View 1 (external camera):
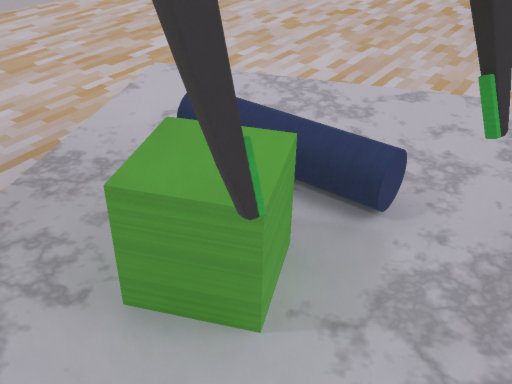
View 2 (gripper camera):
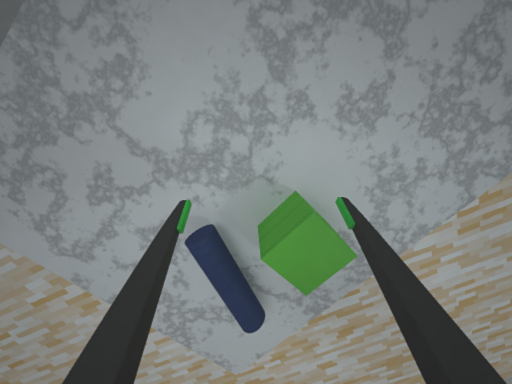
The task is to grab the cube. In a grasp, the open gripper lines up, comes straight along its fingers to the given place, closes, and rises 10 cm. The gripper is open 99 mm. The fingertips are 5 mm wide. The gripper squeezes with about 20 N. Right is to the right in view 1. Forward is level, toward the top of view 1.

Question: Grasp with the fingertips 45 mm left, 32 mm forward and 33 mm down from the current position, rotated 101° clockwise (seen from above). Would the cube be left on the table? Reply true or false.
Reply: true
